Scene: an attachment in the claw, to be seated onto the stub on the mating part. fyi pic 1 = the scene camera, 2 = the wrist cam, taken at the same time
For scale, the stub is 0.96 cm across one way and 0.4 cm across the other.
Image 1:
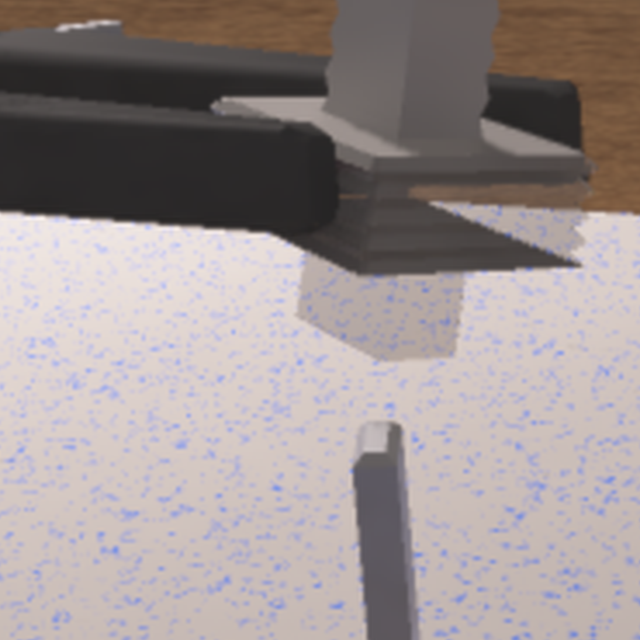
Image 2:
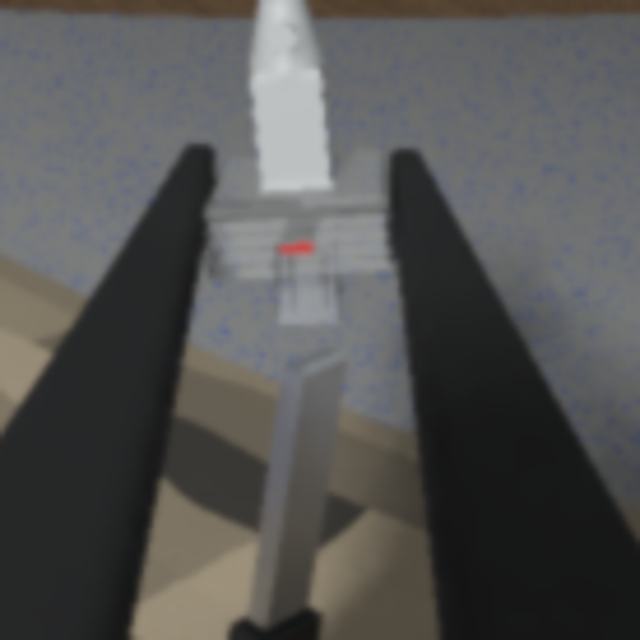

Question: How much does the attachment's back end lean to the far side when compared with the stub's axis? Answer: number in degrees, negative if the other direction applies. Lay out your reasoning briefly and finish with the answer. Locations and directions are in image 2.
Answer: If it were straight, the attachment would be seen about 65° from end-on
It's seen about 69° from end-on
Its back end leans 69 - 65 = 4° to the far side, so its bottom points to the near side
Answer: 4
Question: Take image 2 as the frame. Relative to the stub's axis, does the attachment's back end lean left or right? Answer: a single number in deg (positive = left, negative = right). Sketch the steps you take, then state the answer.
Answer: Bottom at (311, 307)
30 mm back along its center line: (291, 103)
If it were straight, that would be at (337, 108)
The difference has a component of 46.1 px left
At about 7.5 px/mm, that's 46.1 / 7.5 = 6.1 mm
Its back end leans asin(6.1 / 30) = 12° that way, so its bottom points right
Answer: 12
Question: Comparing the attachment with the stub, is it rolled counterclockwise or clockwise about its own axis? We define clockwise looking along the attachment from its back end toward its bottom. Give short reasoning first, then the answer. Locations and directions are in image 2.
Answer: Across its bottom, its midline runs from (281, 309) to (341, 305)
Matched to the stub, that would run from (289, 302) to (334, 312)
So it's rolled about 39° counterclockwise
Answer: Counterclockwise
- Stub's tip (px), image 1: (376, 436)
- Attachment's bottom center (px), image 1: (373, 337)
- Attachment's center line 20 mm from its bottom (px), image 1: (401, 118)
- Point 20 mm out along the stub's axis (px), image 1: (357, 221)
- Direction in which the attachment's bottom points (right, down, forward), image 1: [-0.10, 0.98, 0.18]
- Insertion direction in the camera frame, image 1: [0.11, 0.97, 0.22]
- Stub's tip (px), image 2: (316, 356)
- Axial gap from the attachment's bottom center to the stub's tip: 8.5 mm
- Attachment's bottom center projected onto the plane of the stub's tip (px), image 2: (304, 359)
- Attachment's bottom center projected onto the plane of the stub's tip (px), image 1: (381, 426)
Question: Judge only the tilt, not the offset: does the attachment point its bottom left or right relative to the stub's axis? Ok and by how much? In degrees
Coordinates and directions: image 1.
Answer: 12 degrees left
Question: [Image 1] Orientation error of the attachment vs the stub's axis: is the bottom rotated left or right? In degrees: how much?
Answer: 12 degrees left
